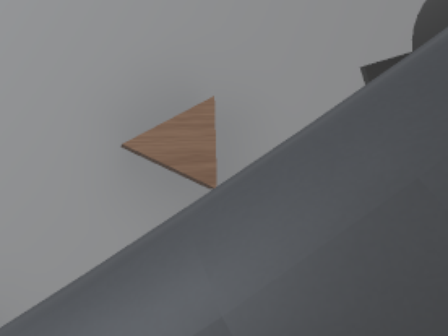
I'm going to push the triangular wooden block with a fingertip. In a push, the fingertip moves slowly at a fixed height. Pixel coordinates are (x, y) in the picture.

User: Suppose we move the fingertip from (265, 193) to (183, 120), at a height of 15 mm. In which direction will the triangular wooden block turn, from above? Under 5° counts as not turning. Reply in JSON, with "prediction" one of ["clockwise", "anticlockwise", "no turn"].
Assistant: {"prediction": "anticlockwise"}
